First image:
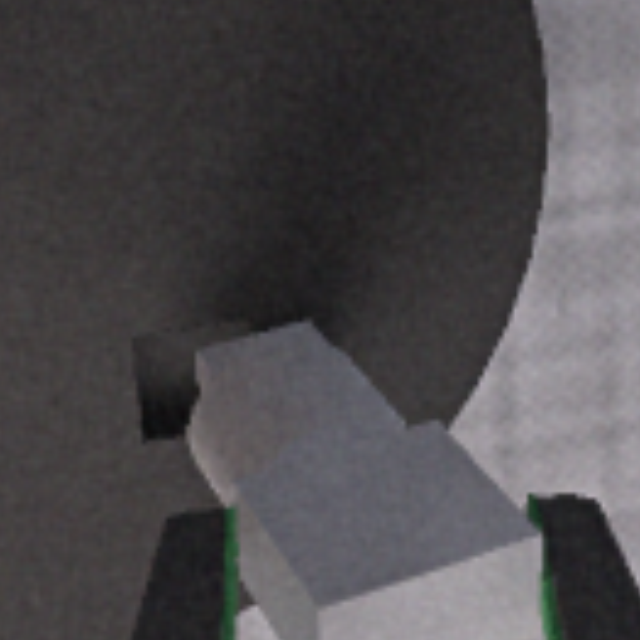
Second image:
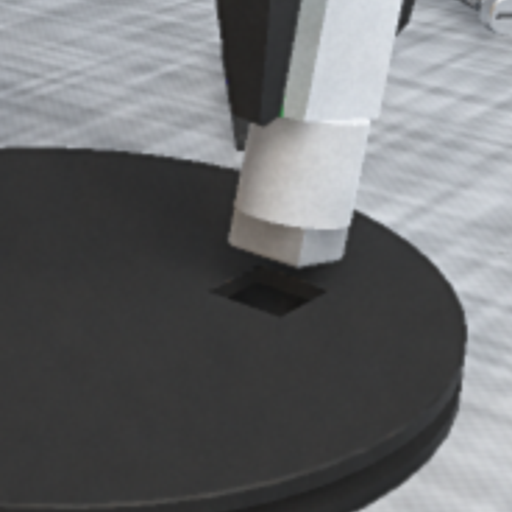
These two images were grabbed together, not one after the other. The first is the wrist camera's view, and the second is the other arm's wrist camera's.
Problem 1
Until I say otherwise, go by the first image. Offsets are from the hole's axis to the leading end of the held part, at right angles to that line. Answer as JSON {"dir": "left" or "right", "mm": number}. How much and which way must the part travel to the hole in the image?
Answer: {"dir": "left", "mm": 5.9}
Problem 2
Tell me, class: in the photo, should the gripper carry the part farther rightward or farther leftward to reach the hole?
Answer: It should carry it farther leftward.
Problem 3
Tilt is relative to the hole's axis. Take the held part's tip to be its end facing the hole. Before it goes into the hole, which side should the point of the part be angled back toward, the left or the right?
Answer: It should be angled back toward the right.
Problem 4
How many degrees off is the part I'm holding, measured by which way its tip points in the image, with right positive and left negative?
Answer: -12°
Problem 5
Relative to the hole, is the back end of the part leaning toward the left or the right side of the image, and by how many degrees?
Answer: Toward the right side, 12 degrees
